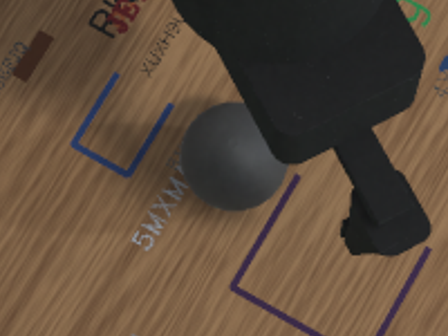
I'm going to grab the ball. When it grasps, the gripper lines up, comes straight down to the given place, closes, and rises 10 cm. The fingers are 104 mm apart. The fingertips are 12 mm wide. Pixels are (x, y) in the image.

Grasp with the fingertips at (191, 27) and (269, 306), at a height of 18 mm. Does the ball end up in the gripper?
Yes.
